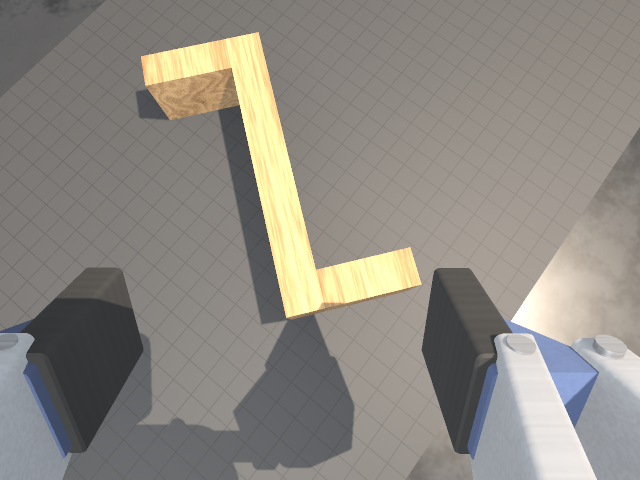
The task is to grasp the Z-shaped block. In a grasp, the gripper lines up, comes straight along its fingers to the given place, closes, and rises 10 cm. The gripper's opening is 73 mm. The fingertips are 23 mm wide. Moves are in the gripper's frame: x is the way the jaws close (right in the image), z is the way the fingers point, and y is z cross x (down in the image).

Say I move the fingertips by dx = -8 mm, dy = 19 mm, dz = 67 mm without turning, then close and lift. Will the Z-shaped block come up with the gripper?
No.

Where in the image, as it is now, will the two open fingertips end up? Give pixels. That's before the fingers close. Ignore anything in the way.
[191, 250] and [363, 250]

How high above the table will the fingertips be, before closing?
14 mm
